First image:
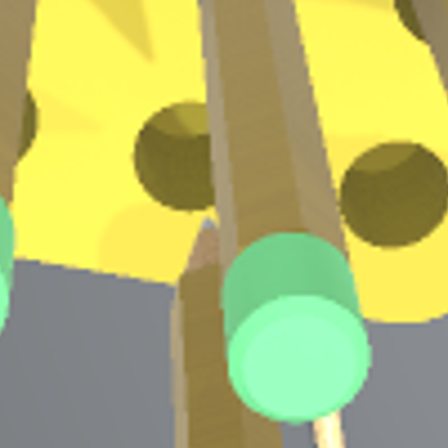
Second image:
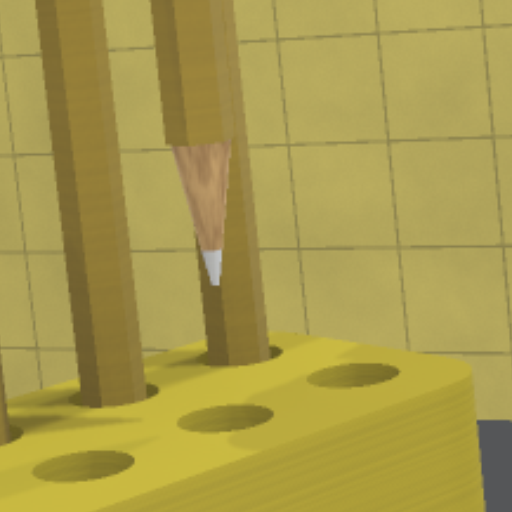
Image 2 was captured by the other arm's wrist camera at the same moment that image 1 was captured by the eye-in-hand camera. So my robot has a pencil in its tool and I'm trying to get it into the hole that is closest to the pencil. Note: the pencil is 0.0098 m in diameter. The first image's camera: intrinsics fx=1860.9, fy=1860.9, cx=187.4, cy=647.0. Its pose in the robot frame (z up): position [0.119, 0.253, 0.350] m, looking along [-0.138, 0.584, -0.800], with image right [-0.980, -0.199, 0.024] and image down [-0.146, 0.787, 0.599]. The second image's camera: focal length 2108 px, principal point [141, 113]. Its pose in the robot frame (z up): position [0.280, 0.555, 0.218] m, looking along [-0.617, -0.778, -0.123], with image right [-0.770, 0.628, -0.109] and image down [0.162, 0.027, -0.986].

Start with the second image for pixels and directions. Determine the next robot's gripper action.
It's lined up and straight, so slide it straight in.
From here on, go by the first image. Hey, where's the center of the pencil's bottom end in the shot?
[207, 220]
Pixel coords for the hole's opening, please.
[190, 157]
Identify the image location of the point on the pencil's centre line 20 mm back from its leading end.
[215, 302]
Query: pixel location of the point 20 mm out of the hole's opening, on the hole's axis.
[195, 228]
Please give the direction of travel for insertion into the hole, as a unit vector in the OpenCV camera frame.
[-0.02, -0.60, 0.80]
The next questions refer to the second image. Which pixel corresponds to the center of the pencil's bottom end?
[215, 285]
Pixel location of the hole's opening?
[225, 418]
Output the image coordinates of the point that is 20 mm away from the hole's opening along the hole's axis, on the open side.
[210, 277]
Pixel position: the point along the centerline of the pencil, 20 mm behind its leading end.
[200, 142]
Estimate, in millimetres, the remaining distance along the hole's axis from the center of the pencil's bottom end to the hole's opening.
18.6 mm
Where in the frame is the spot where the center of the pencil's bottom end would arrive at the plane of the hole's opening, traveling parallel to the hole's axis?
[229, 415]
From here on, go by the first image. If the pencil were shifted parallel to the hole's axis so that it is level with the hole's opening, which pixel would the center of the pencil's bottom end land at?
[202, 155]
